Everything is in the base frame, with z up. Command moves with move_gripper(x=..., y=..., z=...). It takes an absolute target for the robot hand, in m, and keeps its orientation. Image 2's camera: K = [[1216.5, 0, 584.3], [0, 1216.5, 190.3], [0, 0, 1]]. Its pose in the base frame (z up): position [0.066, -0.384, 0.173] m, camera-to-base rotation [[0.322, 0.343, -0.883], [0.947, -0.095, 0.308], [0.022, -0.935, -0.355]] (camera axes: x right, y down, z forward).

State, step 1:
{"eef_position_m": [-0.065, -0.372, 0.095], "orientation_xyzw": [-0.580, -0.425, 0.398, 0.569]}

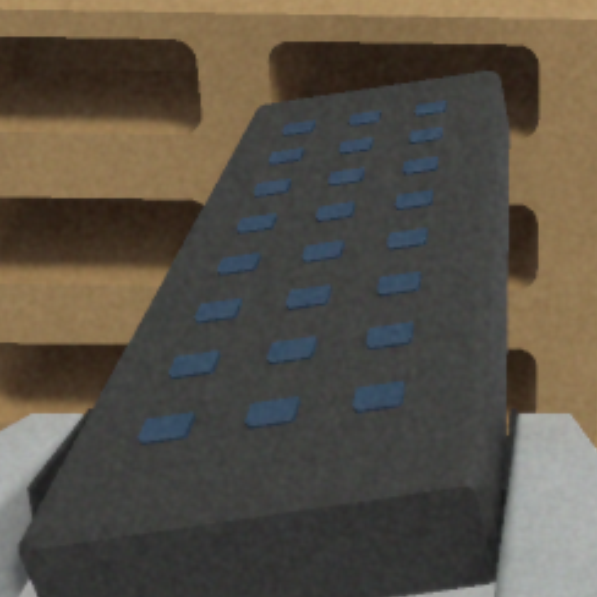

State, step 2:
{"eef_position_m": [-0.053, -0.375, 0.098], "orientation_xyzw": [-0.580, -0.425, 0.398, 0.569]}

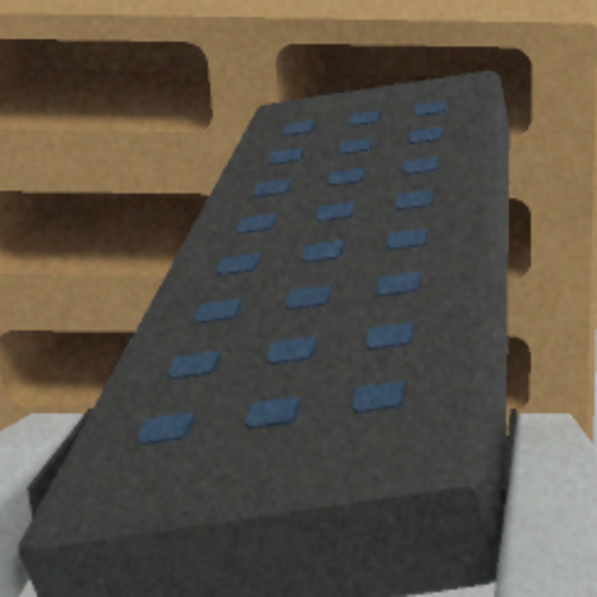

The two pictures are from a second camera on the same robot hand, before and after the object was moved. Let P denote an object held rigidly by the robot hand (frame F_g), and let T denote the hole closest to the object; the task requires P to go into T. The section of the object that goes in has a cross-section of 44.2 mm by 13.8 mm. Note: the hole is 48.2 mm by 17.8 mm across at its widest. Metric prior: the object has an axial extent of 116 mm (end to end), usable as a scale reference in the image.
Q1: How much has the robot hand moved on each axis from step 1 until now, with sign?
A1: [0.012, -0.003, 0.003]
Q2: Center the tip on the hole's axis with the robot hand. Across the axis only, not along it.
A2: move_gripper(x=-0.052, y=-0.373, z=0.100)
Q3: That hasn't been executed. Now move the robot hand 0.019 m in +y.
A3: move_gripper(x=-0.053, y=-0.356, z=0.098)
